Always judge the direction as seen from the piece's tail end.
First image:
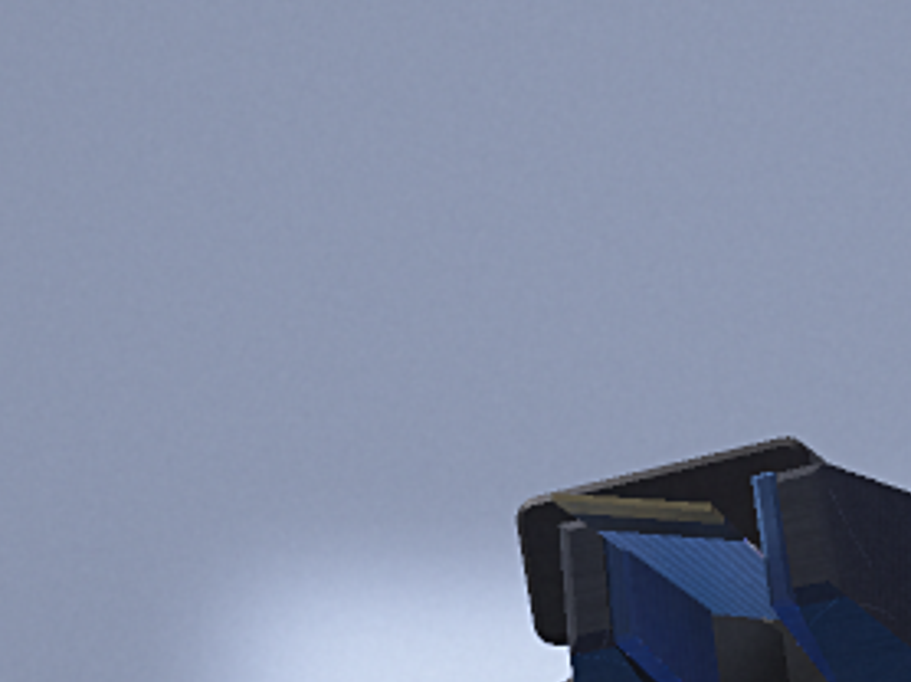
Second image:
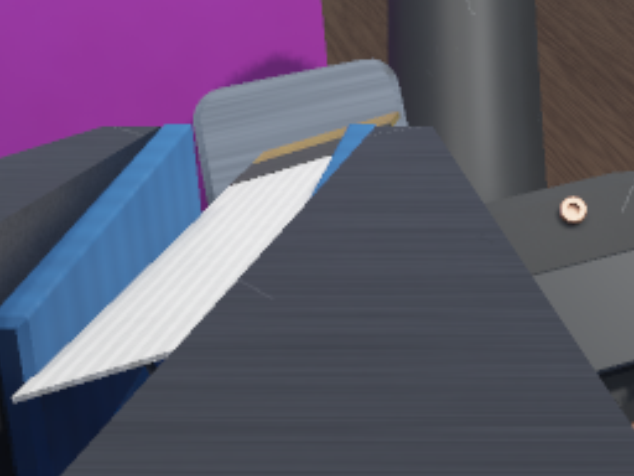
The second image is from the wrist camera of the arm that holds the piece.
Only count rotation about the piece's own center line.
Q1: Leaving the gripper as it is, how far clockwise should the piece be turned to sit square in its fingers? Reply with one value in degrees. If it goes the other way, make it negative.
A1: 17

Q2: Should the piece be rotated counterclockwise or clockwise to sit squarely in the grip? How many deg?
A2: clockwise, 17 degrees
